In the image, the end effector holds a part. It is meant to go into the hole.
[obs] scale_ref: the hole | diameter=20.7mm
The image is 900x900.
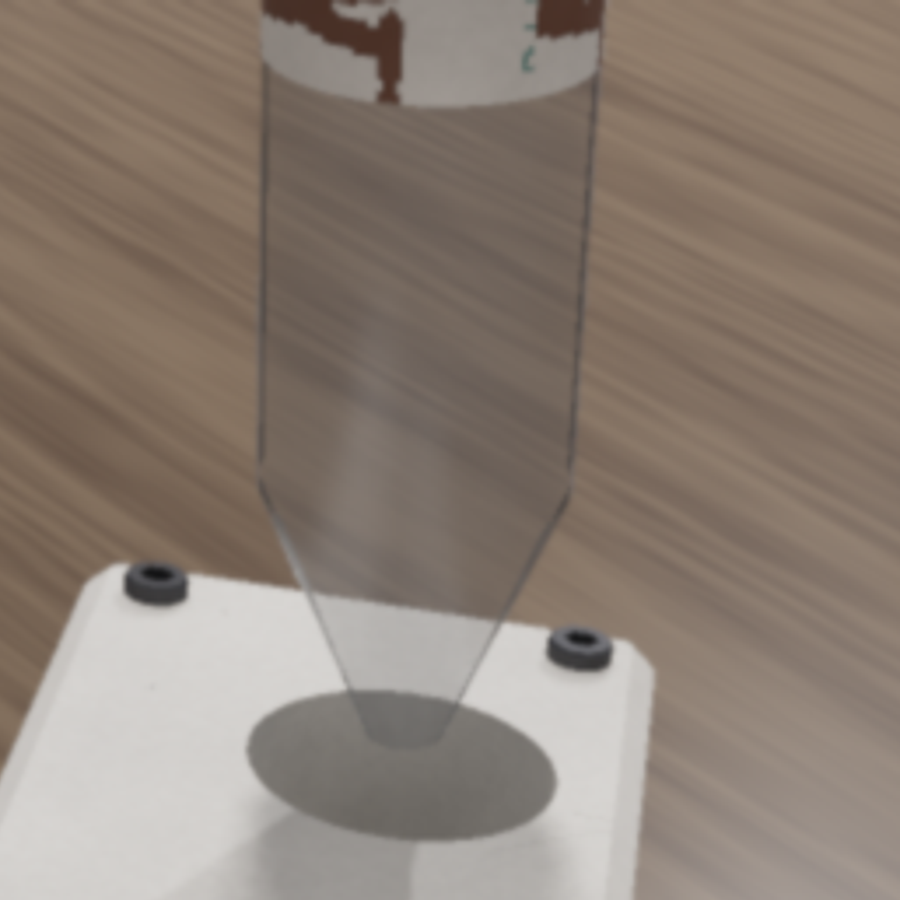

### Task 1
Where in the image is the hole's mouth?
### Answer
(401, 762)
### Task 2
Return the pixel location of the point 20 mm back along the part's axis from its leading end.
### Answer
(415, 449)
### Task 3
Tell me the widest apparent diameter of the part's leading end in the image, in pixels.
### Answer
76 px
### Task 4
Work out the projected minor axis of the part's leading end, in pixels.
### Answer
37 px
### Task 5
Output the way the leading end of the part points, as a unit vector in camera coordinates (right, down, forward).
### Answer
[-0.01, 0.83, 0.55]
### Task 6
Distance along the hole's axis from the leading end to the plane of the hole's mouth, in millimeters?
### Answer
2.1 mm
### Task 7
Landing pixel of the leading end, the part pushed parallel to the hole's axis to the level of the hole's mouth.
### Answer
(400, 760)
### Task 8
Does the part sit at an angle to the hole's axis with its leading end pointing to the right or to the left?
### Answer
Right
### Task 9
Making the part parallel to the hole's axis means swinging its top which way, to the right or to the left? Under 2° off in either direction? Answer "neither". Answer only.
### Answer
Right
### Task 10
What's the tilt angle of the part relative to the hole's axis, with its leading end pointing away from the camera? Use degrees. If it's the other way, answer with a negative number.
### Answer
2
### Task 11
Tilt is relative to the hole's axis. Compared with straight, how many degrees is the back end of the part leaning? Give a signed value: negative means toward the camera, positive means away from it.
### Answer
-2°
